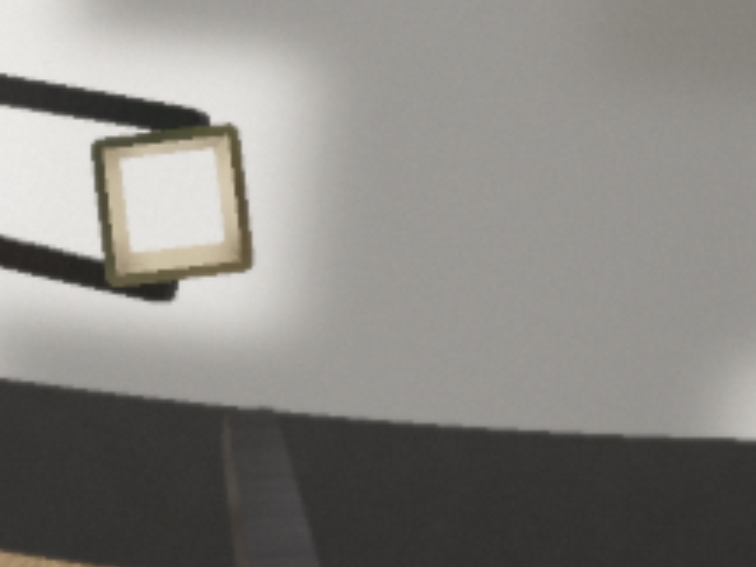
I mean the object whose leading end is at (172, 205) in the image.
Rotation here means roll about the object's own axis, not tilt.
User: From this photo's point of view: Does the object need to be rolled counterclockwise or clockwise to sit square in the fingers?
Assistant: clockwise
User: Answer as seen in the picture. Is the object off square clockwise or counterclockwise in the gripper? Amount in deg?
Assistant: 17° counterclockwise
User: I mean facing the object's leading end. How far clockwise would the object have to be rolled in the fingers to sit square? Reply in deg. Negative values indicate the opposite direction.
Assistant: 17
